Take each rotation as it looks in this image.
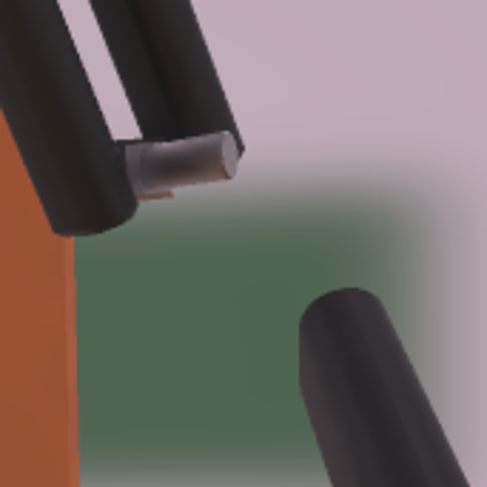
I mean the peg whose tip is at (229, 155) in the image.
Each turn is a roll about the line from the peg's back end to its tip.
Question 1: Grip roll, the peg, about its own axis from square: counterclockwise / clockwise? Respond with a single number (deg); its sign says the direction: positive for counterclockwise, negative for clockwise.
-19
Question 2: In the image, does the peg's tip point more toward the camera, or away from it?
Toward
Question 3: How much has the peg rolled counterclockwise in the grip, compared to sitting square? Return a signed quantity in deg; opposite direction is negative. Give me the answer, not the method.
-19
